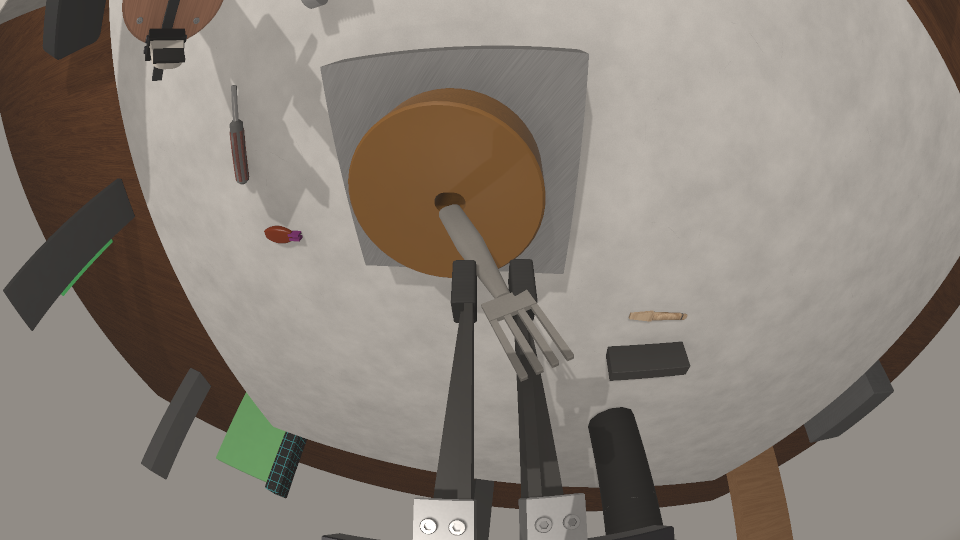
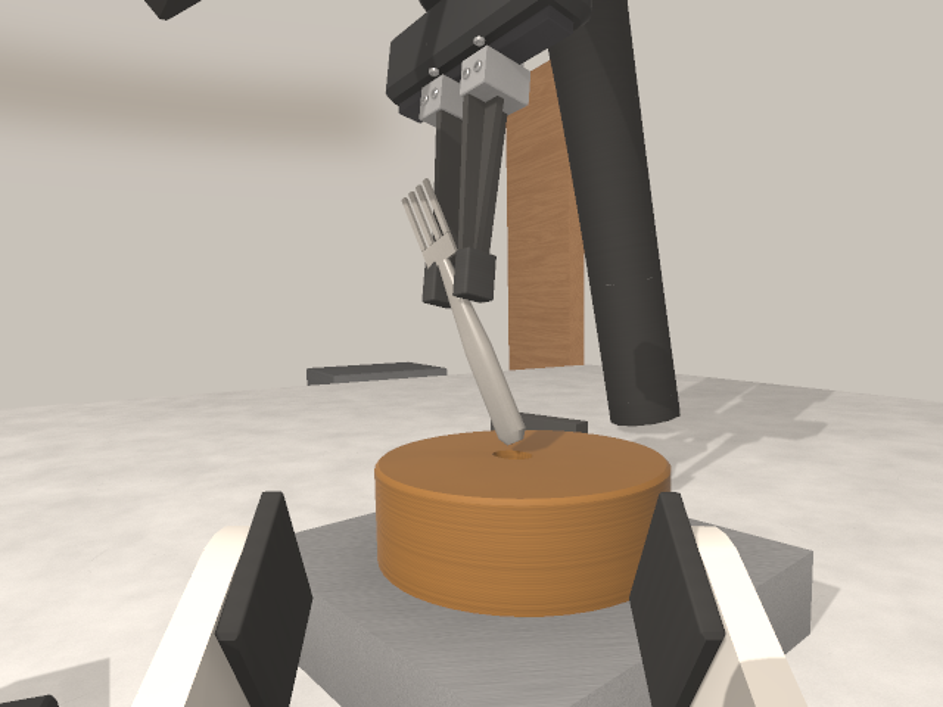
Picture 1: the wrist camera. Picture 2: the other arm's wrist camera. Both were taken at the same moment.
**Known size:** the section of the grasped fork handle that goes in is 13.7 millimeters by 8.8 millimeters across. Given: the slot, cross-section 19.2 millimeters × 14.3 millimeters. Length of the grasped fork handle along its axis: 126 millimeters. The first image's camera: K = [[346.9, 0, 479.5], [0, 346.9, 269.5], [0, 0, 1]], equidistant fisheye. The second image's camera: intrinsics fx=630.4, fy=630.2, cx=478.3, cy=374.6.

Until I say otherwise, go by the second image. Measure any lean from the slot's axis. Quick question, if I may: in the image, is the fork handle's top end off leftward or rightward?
It is off 21° leftward.
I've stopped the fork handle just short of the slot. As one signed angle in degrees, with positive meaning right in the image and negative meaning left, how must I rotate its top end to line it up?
21°
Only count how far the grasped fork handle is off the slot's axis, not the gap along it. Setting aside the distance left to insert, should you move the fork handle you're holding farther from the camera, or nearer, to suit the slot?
Nearer
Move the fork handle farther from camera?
No
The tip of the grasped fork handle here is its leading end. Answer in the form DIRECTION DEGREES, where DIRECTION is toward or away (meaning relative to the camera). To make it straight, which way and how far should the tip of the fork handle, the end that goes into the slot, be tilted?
away 14
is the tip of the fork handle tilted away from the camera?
no
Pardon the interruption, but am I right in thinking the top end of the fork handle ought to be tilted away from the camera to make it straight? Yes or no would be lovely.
No
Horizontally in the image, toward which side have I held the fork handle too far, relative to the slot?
The right.
